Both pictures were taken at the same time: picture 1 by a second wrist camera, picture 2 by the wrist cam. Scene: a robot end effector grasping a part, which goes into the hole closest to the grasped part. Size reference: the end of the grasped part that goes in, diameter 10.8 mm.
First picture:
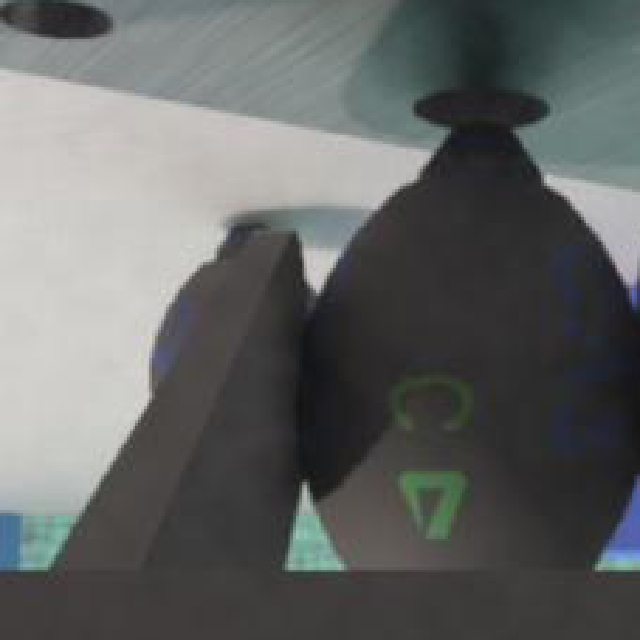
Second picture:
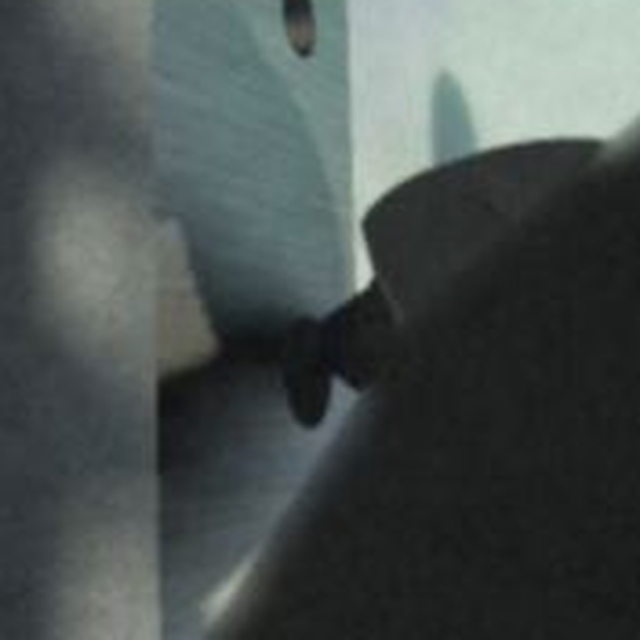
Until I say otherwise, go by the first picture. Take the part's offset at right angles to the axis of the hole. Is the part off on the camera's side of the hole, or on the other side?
the other side
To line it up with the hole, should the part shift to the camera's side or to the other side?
the camera's side
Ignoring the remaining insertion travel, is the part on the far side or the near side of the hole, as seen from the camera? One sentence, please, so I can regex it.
It is on the far side.
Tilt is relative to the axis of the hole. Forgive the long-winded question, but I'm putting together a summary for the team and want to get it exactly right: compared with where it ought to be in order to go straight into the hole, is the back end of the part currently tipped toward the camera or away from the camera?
Toward
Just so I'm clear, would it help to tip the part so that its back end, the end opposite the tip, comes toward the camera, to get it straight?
No
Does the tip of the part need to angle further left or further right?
Further left
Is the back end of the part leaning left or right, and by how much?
Left, 2°
